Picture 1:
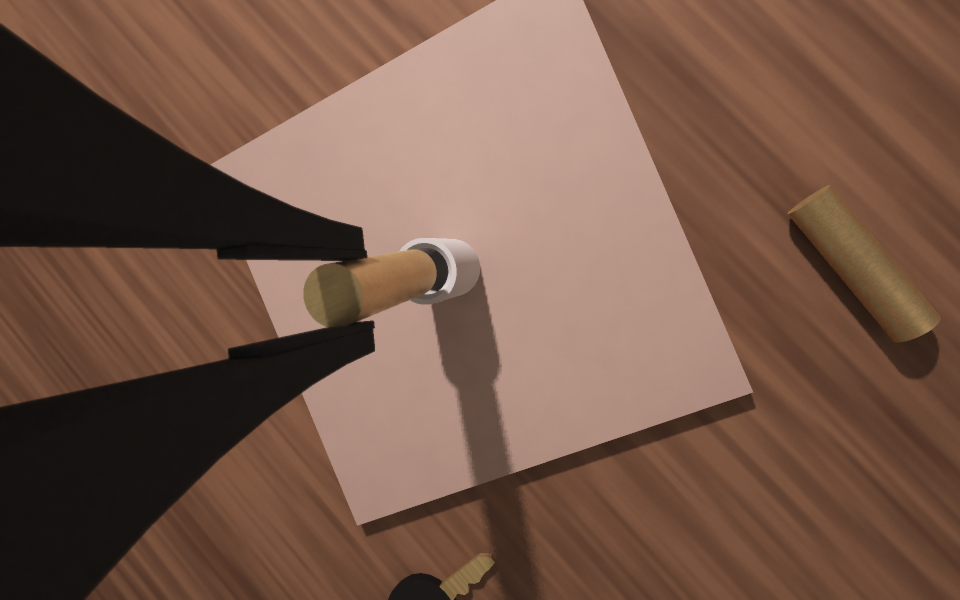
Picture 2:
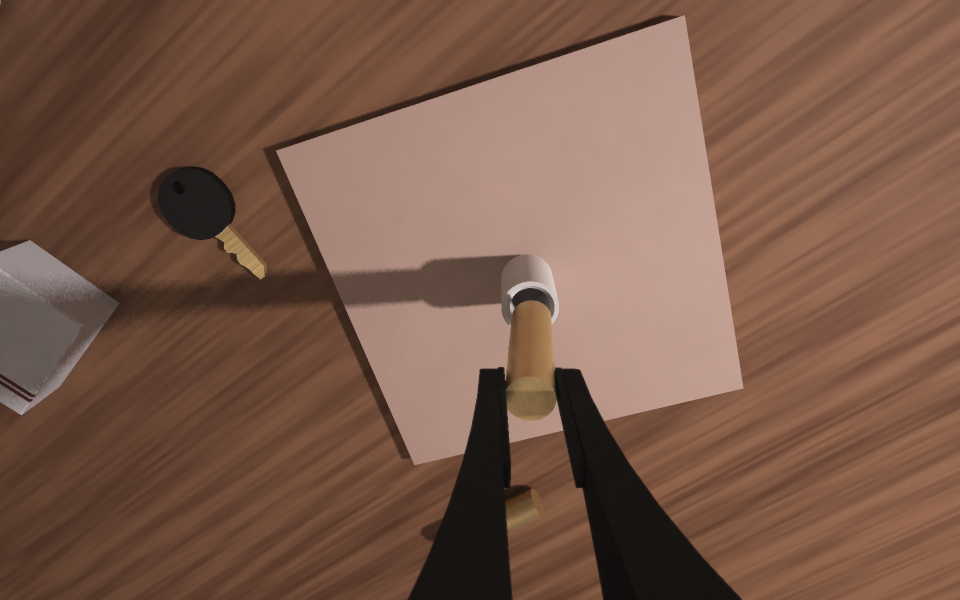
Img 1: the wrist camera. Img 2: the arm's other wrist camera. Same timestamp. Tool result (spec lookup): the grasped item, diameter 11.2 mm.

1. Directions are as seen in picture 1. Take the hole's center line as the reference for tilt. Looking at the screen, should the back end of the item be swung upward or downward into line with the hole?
upward

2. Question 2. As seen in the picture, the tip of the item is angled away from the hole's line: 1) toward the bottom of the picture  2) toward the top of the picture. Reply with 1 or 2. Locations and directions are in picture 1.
2

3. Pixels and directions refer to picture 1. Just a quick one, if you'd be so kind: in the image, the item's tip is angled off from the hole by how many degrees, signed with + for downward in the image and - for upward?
-3°
